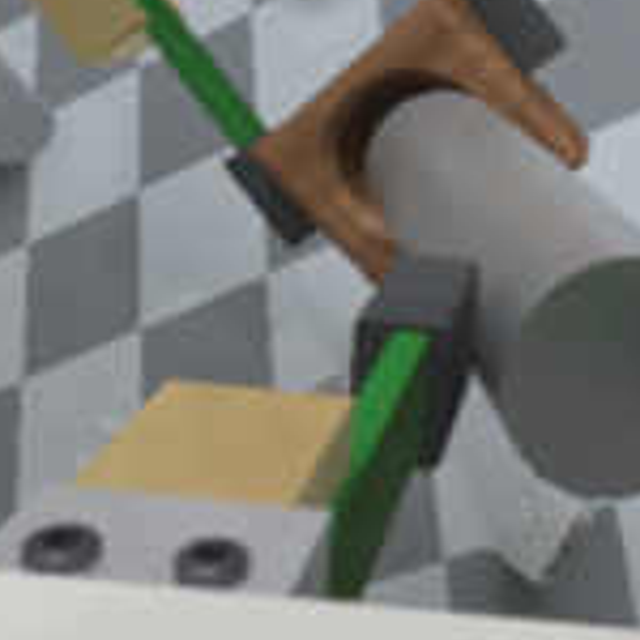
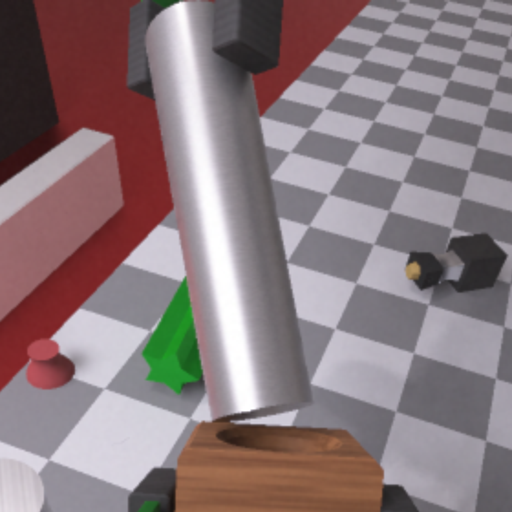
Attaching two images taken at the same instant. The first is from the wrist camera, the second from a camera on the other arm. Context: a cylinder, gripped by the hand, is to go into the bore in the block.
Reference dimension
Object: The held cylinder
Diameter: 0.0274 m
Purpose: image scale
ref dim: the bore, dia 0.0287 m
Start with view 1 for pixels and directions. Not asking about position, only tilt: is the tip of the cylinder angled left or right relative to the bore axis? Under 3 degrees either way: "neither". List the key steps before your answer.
Tip at (443, 166)
50 mm back along its center line: (507, 240)
If it were straight, that would be at (388, 236)
The difference has a component of 115.7 px right
At about 6.97 px/mm, that's 115.7 / 6.97 = 16.6 mm
Its tail end leans asin(16.6 / 50) = 19° that way, so its tip points left
=> left
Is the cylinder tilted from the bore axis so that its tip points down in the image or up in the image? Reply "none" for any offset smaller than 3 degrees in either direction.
none
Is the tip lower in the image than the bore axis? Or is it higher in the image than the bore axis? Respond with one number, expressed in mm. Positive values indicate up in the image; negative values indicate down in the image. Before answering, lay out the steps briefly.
Tip at (443, 166), bore at (411, 155)
Gap along the axis ≈ 5.7 mm
Pushed straight in, it lands at (447, 160)
Its miss has a component of 4.9 px down in the image
Scale that way ≈ 5.33 px/mm
Offset = 4.9 / 5.33 = 0.9 mm
=> -0.9
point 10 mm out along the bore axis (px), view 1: (401, 166)
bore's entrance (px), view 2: (279, 438)
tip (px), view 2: (262, 412)
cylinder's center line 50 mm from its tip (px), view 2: (229, 232)
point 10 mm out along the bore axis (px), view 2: (281, 400)
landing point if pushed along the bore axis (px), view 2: (261, 433)
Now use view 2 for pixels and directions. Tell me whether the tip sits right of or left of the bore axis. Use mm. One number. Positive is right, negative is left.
-4.7
